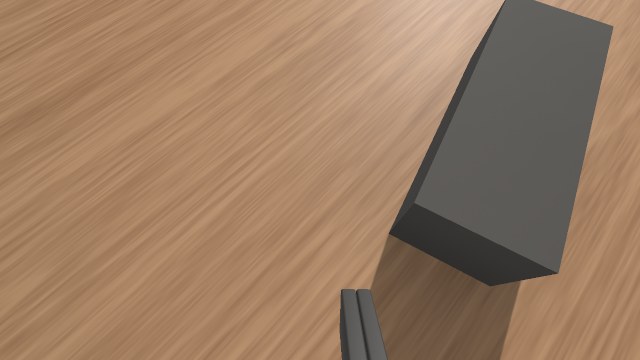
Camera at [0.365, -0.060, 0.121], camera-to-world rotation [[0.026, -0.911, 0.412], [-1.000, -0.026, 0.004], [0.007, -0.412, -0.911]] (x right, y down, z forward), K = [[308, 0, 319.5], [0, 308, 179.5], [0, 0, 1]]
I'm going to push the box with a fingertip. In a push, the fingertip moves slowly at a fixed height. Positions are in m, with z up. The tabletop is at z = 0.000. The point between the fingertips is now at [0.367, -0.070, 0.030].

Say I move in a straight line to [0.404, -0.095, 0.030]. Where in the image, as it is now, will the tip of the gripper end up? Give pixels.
[429, 187]

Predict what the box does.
It slides along with almost no turn.
